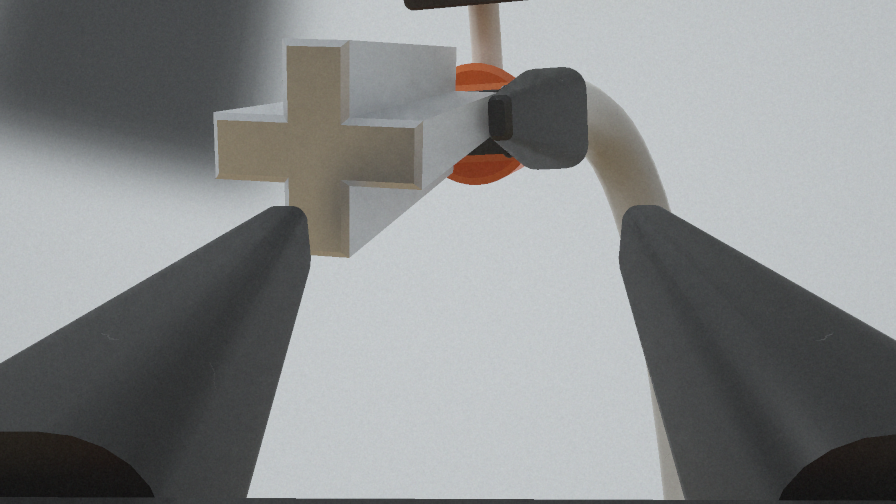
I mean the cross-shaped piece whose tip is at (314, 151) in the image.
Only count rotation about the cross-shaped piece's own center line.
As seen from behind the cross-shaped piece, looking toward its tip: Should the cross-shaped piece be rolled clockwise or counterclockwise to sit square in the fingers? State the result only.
clockwise
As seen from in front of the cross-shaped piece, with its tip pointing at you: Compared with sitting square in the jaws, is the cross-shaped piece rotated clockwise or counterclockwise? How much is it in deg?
5 deg clockwise
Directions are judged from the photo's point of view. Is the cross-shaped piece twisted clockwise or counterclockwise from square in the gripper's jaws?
clockwise
